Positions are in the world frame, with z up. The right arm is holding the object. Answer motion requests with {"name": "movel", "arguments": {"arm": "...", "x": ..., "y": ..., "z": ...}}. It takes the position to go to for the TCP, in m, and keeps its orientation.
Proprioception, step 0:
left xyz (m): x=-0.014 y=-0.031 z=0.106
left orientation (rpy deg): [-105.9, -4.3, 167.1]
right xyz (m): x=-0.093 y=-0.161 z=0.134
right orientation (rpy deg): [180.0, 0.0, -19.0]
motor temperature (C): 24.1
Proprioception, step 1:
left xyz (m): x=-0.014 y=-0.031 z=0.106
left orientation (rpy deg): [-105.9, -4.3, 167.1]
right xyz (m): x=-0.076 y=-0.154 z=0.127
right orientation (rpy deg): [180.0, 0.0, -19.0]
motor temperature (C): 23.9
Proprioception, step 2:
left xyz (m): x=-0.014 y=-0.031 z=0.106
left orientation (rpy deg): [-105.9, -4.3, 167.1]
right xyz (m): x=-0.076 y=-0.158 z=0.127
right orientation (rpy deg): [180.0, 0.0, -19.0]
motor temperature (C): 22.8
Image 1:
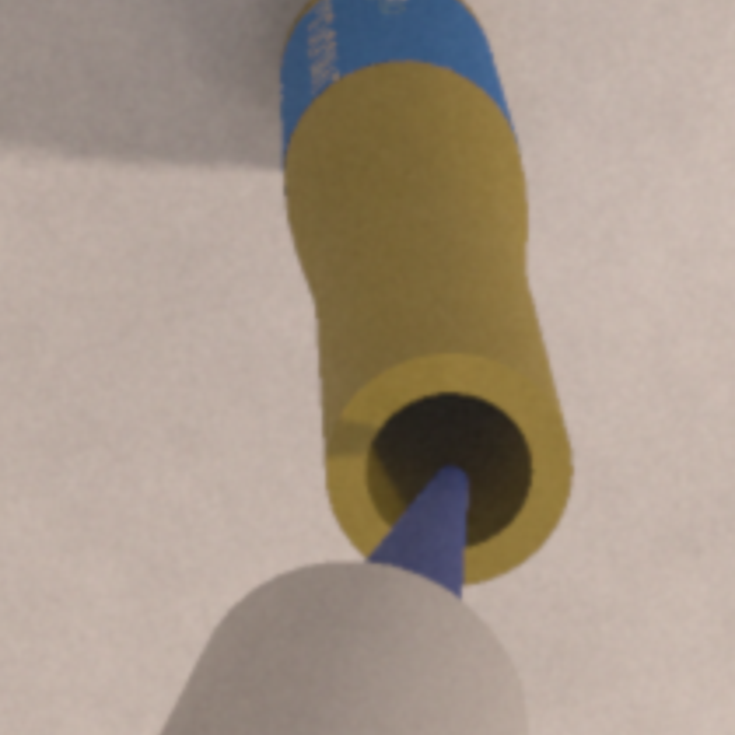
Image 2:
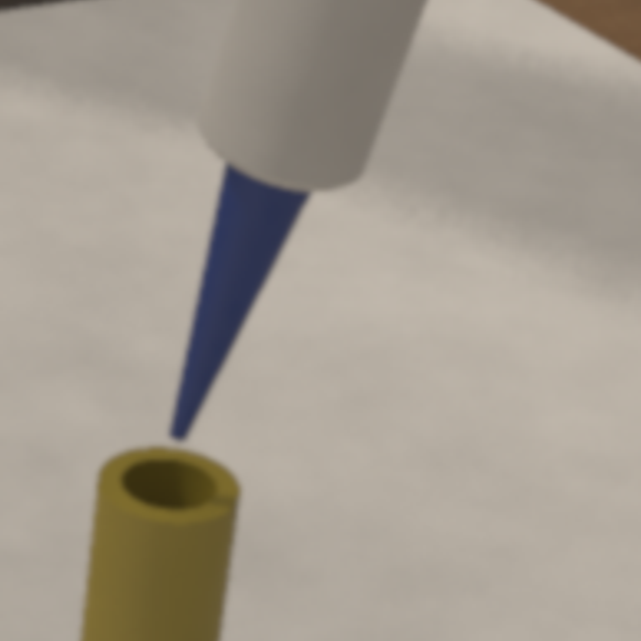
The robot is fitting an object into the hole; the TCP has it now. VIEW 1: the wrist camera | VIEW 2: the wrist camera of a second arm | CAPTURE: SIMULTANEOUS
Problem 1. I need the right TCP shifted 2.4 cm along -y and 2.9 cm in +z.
{"name": "movel", "arguments": {"arm": "right", "x": -0.076, "y": -0.182, "z": 0.156}}
